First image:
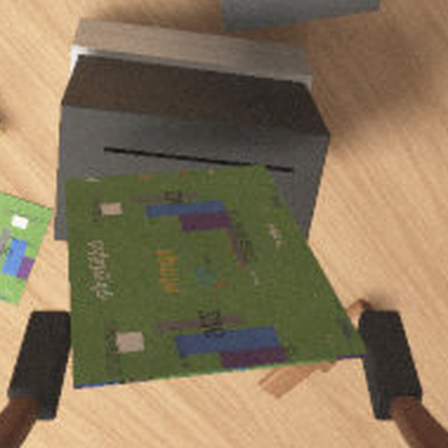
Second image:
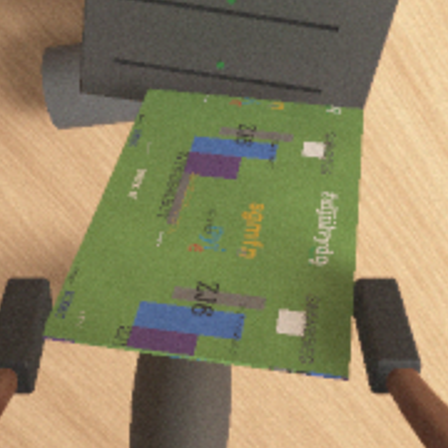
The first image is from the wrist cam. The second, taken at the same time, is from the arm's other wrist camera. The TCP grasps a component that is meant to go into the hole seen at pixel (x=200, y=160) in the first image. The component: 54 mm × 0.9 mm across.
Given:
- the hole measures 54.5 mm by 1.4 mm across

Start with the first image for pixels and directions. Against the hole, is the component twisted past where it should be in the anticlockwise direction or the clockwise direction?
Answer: anticlockwise
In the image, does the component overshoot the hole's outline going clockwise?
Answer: No.
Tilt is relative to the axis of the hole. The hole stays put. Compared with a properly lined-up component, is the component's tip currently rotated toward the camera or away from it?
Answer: The tip is rotated 2° toward the camera.
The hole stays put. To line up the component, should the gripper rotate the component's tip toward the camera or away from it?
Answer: Rotate the tip 2° away from the camera.
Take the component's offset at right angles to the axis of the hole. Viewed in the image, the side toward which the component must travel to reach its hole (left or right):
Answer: Right
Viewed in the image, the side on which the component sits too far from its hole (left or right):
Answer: Left
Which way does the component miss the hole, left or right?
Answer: left
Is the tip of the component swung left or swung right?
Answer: It's swung left.
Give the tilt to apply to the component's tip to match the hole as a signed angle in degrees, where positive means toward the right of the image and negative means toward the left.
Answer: +7°
